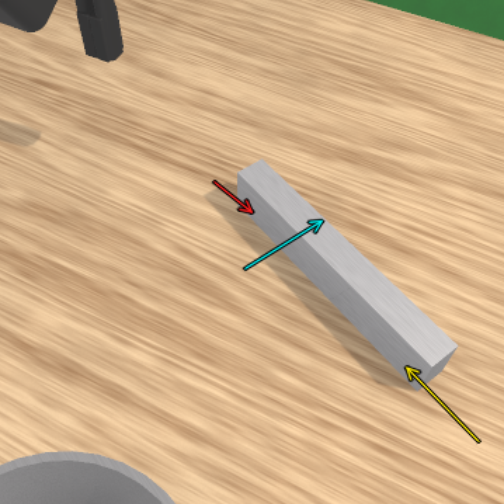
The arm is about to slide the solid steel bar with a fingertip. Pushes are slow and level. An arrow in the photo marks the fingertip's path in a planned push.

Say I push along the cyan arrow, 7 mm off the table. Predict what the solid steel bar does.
It slides, and turns clockwise by about 25° (seen from above).
